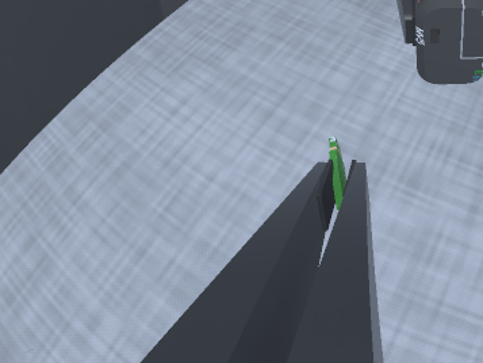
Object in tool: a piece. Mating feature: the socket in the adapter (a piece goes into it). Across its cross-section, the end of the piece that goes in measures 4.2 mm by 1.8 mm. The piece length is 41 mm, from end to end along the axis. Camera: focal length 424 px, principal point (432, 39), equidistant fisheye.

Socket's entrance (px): (434, 36)
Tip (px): (334, 140)
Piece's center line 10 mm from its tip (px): (338, 170)
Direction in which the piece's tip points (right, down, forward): [-0.26, -0.60, 0.76]
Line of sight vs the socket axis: 37°
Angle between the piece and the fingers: 26°
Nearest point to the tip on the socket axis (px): (437, 81)
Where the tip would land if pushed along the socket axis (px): (341, 95)
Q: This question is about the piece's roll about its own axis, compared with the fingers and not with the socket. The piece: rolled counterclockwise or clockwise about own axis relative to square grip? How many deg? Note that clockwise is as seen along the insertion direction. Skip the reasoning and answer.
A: 10° counterclockwise
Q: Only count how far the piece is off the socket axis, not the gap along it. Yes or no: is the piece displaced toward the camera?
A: No
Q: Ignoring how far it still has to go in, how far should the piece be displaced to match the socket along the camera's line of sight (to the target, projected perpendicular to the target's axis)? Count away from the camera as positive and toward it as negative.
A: -24.9 mm
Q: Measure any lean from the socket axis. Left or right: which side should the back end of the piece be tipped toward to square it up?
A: Left
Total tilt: 13°
